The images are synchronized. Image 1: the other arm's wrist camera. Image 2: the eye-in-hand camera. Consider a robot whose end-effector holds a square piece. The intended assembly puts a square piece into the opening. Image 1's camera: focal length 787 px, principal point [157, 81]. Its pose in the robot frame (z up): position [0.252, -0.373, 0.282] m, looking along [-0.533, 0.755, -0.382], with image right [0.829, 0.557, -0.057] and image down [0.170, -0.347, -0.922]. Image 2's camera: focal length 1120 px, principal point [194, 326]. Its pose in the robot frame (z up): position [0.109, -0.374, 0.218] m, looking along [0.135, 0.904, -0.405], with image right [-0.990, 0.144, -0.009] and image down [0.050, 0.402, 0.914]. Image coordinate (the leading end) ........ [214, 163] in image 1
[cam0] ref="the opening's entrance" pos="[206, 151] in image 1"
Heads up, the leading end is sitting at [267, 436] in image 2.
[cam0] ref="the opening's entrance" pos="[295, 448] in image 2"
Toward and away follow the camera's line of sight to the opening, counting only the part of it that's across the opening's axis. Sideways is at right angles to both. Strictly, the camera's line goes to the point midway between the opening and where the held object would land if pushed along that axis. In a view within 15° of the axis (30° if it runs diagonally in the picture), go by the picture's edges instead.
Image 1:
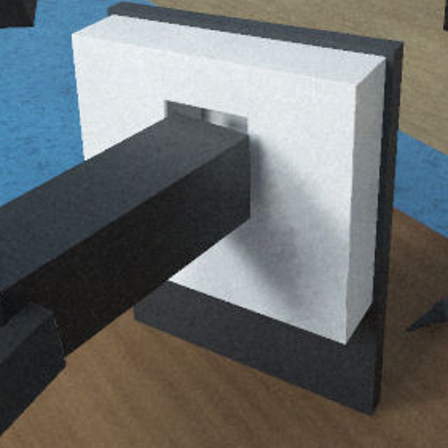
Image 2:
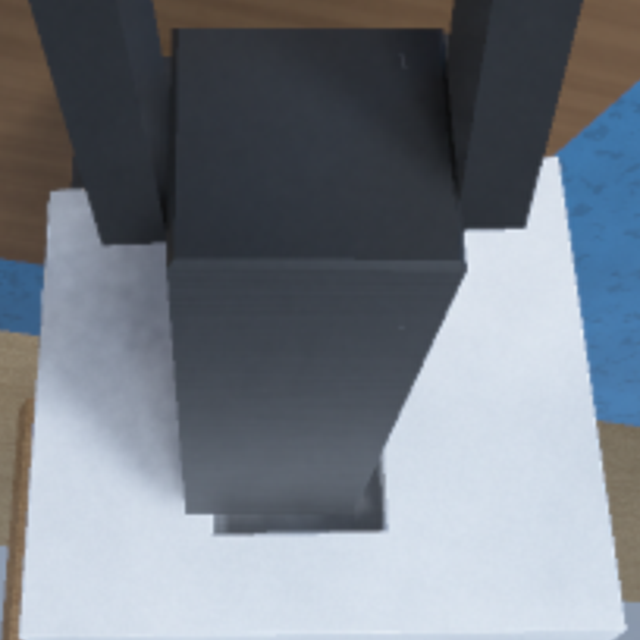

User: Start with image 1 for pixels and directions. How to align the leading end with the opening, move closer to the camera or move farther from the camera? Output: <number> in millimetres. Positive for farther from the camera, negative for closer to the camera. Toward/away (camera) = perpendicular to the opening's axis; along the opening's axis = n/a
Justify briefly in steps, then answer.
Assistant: Image 1: leading end at [214, 163], opening at [206, 151]
Image 2: leading end at [267, 436], opening at [295, 448]
Let g be the gap along the axis, d the offset away from image 1's camera, and s the offset downward in image 1
s ≈ 4.9 mm
In image 1 it looks 0.3 mm out along the axis: 0.66 g + 0.75 d - 0.01 s = 0.3
In image 2 it looks -4.9 mm across the axis (right is positive): 0.81 d - 0.59 s = -4.9
Solving: g = 3.3 mm, d = -2.5 mm
So: 2.5

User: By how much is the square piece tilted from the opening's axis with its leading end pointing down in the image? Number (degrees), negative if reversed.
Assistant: 5

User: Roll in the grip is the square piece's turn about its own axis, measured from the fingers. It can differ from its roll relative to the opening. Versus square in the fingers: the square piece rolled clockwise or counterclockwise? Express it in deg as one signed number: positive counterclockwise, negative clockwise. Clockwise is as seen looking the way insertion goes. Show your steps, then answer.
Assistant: Across its leading end, its midline runs from [212, 124] to [215, 200]
Square in the fingers, that would run from [212, 124] to [215, 200]
So it's rolled about 0°
So: 0

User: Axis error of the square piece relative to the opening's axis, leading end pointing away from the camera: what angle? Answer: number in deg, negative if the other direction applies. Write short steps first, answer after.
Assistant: Leading end at [214, 163]
50 mm back along its center line: [114, 226]
If it were straight, that would be at [131, 233]
The difference has a component of 9.8 px farther from the camera
At about 2.15 px/mm, that's 9.8 / 2.15 = 4.6 mm
Its back end leans asin(4.6 / 50) = 5° that way, so its leading end points closer to the camera
So: -5
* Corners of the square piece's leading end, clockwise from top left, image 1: [179, 113], [248, 135], [250, 213], [182, 187]
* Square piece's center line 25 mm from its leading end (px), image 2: [274, 391]
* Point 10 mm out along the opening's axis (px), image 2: [292, 432]
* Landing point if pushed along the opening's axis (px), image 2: [268, 441]
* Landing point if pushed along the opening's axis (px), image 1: [219, 158]

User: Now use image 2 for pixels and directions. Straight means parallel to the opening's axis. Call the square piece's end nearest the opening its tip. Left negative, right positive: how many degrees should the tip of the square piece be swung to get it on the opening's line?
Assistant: 7°

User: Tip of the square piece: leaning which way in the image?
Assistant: Left
